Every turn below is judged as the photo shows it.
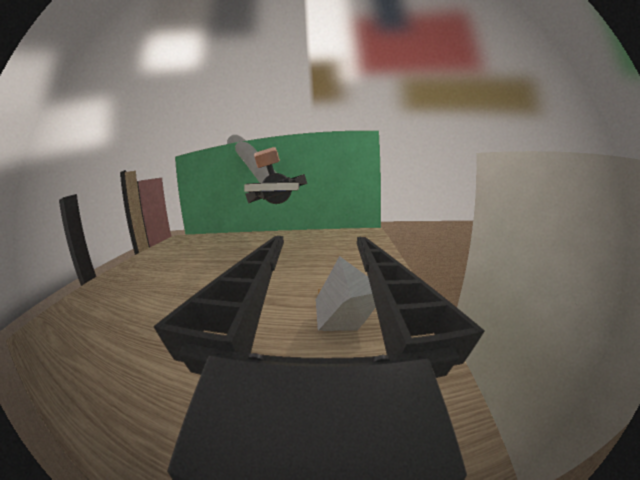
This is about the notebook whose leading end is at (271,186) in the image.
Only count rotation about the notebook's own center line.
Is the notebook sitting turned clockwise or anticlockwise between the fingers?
Clockwise

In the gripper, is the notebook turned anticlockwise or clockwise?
Clockwise
